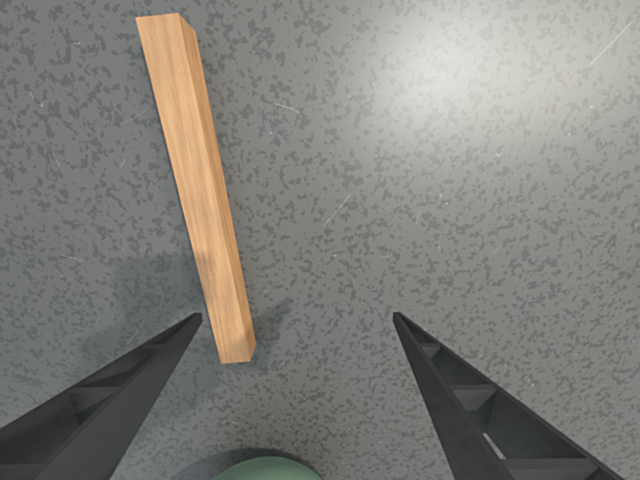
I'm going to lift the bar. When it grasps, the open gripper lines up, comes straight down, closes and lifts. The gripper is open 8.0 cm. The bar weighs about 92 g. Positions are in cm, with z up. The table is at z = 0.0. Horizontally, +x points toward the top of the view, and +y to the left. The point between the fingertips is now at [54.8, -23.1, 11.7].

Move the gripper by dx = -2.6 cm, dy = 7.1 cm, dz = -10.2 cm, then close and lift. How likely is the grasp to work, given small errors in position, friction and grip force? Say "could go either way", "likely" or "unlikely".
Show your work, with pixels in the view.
Open fingertips: [173, 273] and [269, 273]
Their height above the table: 1.4 cm
Way in: clear.
The fingers overlap it by 0.8 cm from their tips.
Width at the pads: 2.6 cm
Once gripped, the pads press on it about 5° from head-on.
Weight: about 92 g
Center of mass: [209, 219], 4.6 cm horizontally from the middle of where it's gripped
The pads can hold that.
Answer: likely
